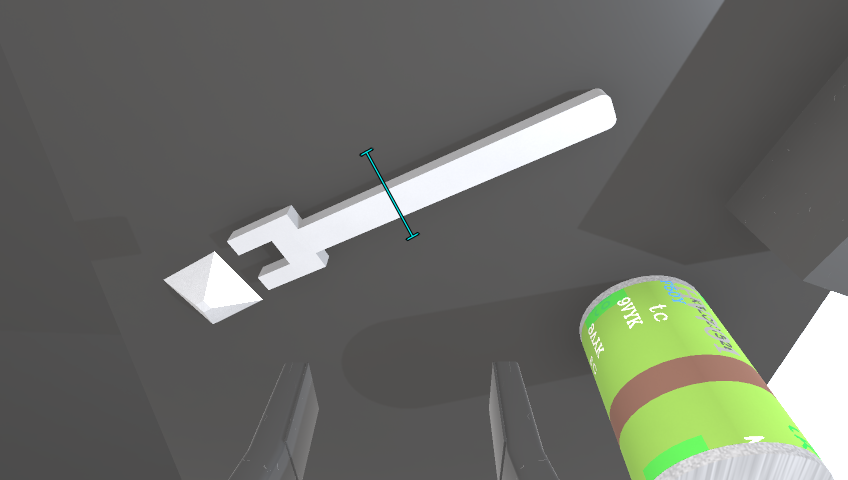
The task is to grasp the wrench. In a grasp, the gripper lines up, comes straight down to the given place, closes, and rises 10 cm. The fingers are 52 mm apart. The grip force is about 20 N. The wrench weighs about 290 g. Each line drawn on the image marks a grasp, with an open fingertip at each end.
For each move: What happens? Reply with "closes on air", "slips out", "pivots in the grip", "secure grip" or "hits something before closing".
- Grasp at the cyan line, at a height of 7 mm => secure grip
